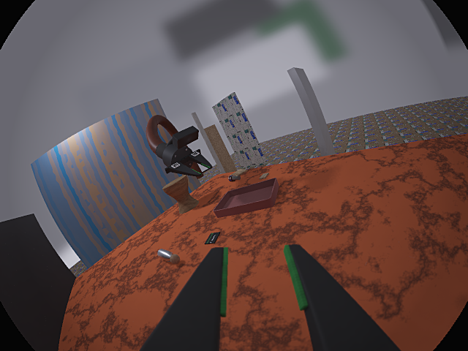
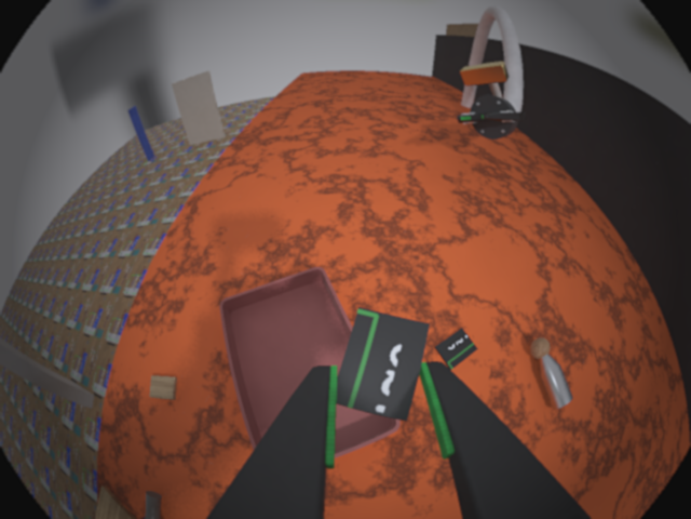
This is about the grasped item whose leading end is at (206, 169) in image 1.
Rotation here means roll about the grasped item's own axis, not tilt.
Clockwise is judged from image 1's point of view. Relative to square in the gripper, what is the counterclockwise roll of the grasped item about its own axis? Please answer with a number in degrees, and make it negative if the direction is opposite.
-4.0
